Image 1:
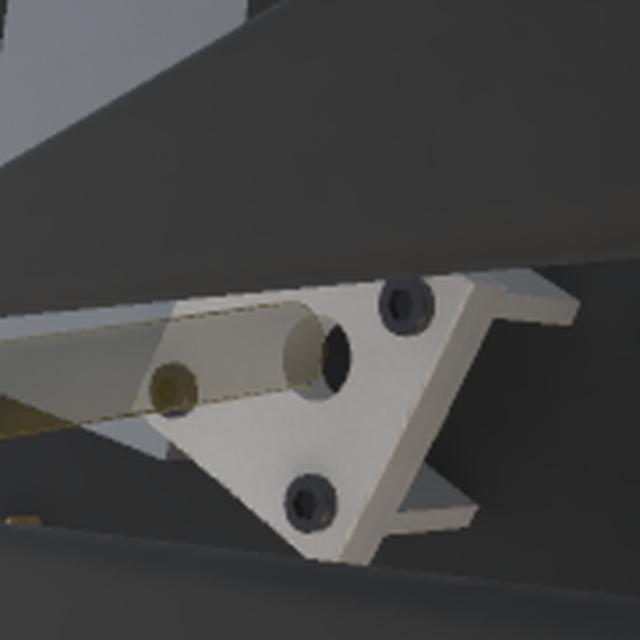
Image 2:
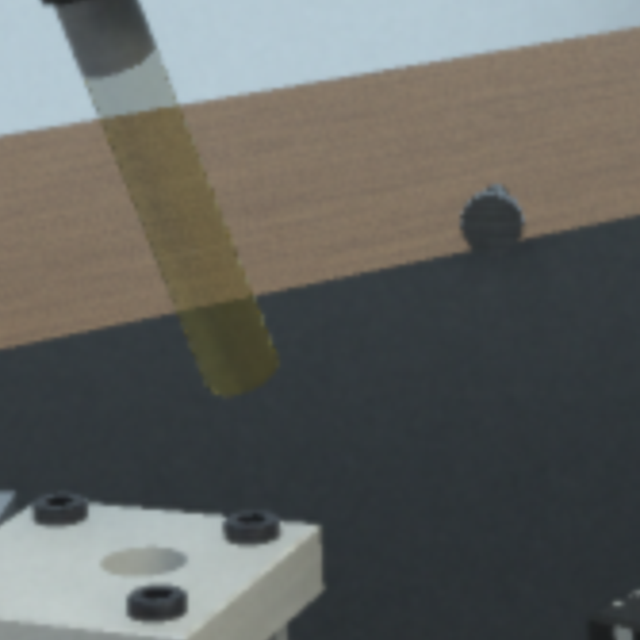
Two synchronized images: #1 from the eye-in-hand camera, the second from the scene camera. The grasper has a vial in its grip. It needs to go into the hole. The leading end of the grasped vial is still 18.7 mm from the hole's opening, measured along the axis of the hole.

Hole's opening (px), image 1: x=316, y=357
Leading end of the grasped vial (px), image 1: x=303, y=343
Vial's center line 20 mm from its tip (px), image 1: x=121, y=371
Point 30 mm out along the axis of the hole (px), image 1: x=132, y=349
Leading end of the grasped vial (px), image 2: x=244, y=376
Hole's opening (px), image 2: x=143, y=561
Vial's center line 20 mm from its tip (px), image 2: x=178, y=210
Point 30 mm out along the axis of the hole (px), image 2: x=127, y=280
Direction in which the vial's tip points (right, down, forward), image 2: [0.34, 0.89, 0.32]
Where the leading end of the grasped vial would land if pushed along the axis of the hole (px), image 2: x=253, y=549
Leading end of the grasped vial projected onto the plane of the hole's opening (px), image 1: x=407, y=349
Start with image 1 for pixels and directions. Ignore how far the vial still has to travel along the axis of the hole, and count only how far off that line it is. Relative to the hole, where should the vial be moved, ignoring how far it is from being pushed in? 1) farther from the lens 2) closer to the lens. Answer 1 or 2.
1
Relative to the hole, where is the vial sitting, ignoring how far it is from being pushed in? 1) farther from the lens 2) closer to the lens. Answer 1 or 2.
2
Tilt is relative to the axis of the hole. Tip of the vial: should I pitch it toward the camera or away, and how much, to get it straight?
Away, 17.6°
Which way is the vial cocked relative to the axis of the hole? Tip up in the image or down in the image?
Up
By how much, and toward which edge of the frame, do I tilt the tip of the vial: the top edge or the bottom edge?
9.2° toward the bottom edge
